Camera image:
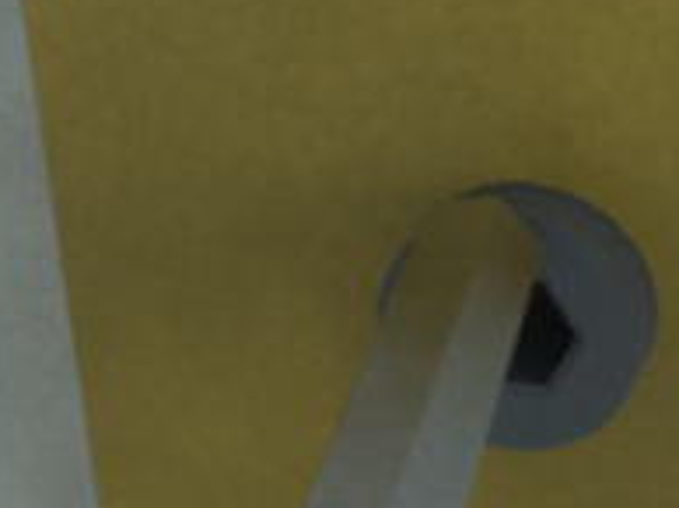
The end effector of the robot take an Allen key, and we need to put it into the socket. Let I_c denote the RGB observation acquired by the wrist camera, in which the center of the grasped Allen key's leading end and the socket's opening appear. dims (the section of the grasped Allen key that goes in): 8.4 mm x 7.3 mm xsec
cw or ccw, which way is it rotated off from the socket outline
ccw

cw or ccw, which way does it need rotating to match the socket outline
cw

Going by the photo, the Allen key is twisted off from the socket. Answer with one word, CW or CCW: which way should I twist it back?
CW

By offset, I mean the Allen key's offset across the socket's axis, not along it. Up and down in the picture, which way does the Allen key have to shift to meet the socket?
Down

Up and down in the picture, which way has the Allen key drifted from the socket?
Up

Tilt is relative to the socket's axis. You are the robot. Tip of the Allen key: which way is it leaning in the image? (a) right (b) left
b

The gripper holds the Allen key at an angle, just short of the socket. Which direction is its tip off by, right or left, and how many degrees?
Left, 4 degrees

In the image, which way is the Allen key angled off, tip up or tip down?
Tip up
